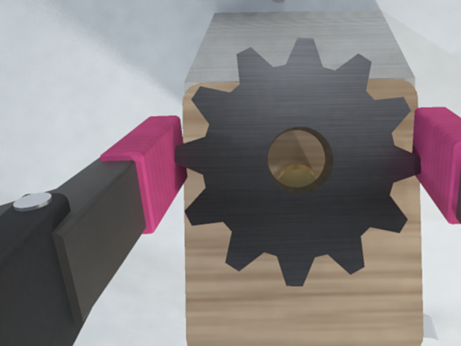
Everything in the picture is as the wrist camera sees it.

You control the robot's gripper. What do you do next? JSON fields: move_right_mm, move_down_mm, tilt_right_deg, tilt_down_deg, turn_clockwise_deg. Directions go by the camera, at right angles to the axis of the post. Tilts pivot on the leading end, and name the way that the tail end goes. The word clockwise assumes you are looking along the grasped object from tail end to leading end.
{"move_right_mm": 0.2, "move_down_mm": 10.3, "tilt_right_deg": -3, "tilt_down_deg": 3, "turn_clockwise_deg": 0}
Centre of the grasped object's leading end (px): (296, 158)
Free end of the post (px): (297, 192)
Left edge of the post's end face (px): (274, 192)
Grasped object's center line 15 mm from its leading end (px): (299, 159)
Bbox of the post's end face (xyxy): [274, 169, 320, 216]
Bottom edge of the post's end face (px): (297, 216)
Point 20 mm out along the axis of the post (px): (297, 205)

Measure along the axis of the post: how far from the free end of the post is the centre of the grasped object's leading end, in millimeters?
Unclear when looking along the axis: probably 0 to 5 mm. A side view would settle it.
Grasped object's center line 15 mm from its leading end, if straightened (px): (296, 162)
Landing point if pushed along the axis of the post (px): (296, 158)
